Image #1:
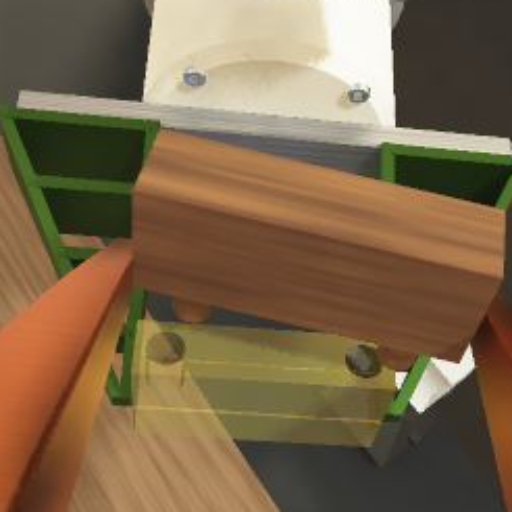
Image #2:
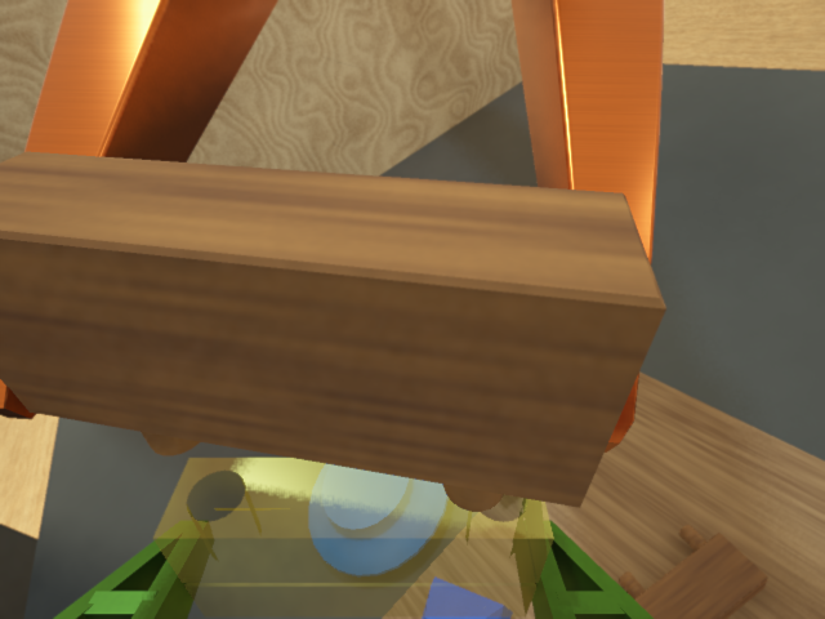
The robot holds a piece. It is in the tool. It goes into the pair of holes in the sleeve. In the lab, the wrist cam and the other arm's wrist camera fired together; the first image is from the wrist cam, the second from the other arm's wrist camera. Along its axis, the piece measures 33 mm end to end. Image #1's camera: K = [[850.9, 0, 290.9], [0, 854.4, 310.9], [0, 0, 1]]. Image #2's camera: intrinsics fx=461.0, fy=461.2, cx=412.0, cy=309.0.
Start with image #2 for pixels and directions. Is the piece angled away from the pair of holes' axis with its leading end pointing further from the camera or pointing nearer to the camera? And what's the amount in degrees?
2 degrees further

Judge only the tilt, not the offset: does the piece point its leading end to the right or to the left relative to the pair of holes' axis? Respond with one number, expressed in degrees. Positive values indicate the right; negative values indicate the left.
1

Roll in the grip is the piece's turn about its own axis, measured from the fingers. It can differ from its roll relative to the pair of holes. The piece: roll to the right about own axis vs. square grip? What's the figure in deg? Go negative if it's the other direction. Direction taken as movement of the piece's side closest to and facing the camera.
-7

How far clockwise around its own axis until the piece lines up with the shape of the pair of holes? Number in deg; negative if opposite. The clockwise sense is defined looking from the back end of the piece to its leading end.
-11

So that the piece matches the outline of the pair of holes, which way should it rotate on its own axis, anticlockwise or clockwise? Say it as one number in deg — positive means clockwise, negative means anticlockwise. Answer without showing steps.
-11

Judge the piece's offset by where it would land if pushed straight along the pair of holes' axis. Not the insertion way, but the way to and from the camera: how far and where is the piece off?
1.1 mm too far from the camera

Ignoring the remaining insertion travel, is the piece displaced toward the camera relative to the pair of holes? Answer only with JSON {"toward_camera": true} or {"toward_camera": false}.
{"toward_camera": false}
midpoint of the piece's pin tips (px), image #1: [293, 332]
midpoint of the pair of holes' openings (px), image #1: [266, 354]
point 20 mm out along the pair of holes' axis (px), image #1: [279, 288]
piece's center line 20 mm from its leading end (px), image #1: [311, 256]
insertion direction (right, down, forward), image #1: [-0.13, 0.58, 0.81]
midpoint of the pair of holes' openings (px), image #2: [357, 494]
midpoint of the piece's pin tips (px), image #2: [319, 458]
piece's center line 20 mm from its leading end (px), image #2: [289, 332]
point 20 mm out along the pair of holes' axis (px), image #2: [344, 384]
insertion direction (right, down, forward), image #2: [0.00, 0.80, 0.60]
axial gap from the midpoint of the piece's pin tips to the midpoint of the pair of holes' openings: 7.6 mm
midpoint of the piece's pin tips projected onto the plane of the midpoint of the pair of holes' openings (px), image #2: [326, 494]
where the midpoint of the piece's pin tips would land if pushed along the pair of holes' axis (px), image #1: [288, 356]

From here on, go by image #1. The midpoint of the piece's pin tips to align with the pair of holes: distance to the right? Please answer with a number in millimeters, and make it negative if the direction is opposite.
-3.9

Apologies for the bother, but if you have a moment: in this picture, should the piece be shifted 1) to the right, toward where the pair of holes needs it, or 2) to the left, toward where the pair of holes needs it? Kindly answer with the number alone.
2
